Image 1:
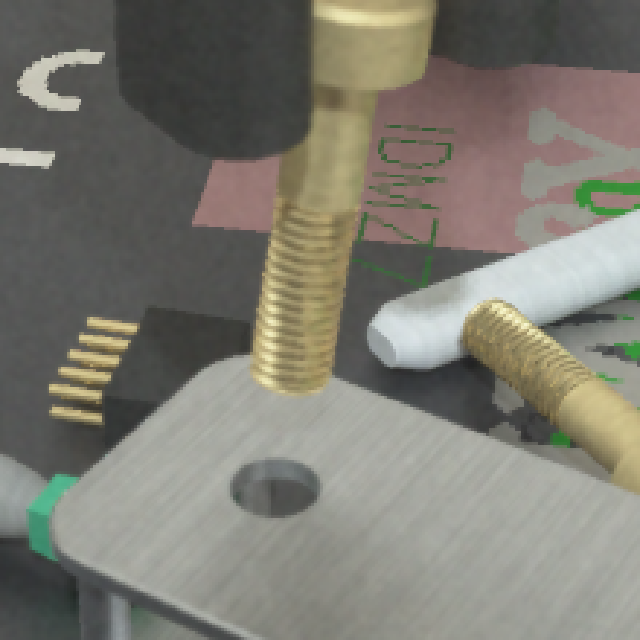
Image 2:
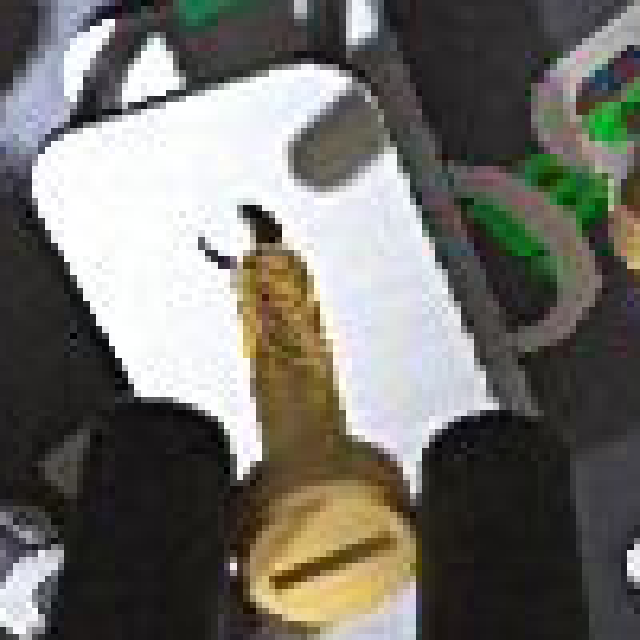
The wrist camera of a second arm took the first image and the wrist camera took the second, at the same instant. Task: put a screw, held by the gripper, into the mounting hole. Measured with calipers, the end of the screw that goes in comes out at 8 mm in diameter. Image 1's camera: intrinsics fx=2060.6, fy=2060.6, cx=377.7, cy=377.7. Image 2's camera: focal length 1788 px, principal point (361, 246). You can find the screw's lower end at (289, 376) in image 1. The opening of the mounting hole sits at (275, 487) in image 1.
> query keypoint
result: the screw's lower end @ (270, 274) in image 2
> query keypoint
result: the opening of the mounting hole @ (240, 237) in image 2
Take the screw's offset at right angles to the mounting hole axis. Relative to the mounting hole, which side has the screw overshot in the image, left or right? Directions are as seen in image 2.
Right
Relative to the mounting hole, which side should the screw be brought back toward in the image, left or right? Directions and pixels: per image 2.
Left
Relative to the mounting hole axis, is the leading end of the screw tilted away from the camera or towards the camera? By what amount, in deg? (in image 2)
away, 1°
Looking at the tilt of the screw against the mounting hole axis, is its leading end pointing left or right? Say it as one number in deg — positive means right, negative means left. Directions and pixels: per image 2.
-10
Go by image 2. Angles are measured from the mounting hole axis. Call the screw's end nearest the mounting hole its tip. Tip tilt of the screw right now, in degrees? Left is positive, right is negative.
+10°
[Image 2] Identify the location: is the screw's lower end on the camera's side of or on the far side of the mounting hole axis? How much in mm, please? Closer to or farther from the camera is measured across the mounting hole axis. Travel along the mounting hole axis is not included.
camera's side, 3 mm
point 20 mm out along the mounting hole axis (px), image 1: (273, 322)
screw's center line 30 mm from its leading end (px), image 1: (334, 91)
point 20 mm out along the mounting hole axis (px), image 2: (225, 355)
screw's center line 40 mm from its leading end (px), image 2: (331, 559)
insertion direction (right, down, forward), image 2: [0.01, -0.57, 0.82]
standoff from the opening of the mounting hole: 10 mm
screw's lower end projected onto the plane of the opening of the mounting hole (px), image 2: (275, 216)
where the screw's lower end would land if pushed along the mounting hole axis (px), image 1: (289, 458)
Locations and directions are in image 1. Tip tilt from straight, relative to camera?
6° toward the camera.
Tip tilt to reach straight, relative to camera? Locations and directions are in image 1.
6° away from the camera.
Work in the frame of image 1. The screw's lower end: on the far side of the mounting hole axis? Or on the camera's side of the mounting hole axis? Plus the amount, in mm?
far side, 4 mm
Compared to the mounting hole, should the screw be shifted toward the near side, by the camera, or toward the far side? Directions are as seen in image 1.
Toward the near side, 4 mm.
